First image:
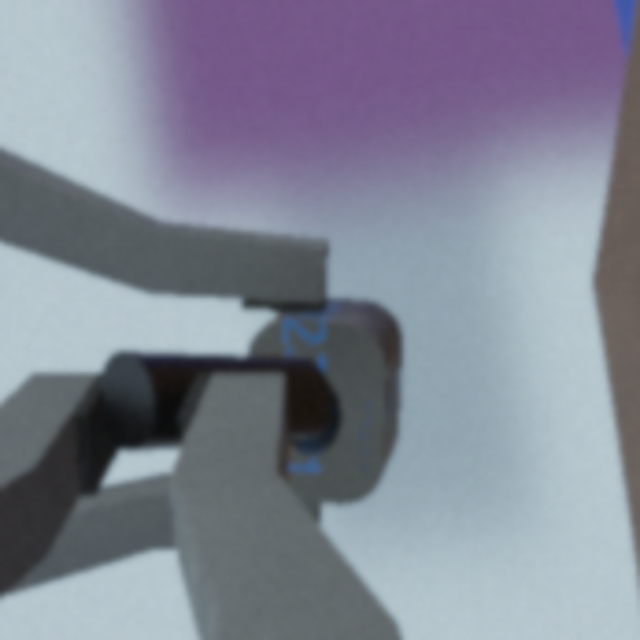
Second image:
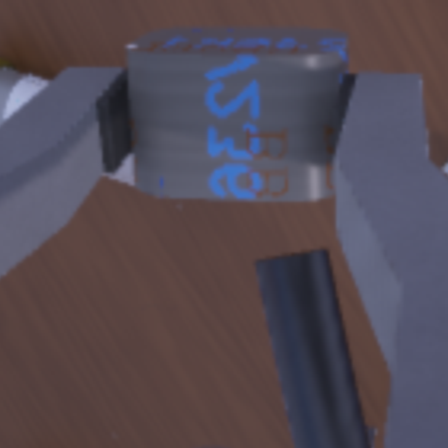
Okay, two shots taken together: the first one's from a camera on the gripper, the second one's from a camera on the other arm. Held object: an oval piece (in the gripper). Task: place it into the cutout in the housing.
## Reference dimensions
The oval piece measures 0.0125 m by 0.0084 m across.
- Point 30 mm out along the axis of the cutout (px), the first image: (269, 473)
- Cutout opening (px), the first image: (311, 415)

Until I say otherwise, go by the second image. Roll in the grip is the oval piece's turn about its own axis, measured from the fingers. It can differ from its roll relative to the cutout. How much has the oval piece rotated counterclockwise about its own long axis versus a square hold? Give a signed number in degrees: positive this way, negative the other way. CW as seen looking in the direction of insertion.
10

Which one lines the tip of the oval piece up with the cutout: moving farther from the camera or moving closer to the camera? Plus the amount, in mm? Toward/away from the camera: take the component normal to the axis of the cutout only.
Closer, 0.4 mm

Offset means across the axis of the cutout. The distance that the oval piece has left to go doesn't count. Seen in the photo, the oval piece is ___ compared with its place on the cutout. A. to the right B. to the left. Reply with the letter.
A

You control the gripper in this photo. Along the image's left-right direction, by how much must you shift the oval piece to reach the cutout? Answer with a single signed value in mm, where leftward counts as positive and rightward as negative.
+7.1 mm

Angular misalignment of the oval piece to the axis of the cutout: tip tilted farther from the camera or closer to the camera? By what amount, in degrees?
Farther, 20°

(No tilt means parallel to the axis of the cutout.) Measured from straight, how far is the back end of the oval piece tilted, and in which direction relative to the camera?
20°, toward the camera

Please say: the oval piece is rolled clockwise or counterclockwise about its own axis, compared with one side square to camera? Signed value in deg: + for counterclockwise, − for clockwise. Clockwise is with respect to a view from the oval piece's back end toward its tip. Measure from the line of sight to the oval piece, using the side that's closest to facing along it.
28
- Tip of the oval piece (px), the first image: (306, 397)
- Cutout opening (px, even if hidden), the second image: (241, 176)
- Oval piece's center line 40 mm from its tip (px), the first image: (154, 400)
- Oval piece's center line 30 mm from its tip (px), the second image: (330, 439)
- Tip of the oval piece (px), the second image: (290, 254)
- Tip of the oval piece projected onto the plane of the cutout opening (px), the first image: (322, 376)

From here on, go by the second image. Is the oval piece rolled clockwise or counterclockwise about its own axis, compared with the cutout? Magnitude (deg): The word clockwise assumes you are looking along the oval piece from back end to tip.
Counterclockwise, 16°
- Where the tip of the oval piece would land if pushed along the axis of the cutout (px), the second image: (287, 174)
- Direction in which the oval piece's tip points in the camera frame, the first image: [0.39, 0.09, 0.92]

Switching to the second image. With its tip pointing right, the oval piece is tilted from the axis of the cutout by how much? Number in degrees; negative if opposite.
-9

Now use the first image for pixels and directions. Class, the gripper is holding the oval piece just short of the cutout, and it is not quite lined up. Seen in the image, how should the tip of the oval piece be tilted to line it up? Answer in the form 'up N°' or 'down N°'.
up 13°

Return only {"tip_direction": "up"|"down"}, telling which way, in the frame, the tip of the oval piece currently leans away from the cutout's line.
{"tip_direction": "down"}

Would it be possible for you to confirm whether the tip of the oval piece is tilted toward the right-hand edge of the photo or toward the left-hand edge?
It is tilted toward the right-hand edge.
